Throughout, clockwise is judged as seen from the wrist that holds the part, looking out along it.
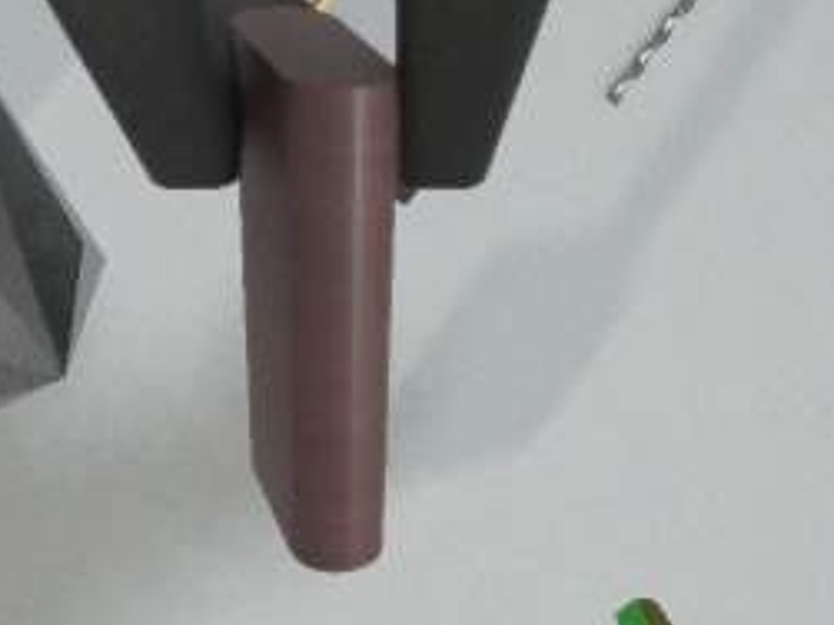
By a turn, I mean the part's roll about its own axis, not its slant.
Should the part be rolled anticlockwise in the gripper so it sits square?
no
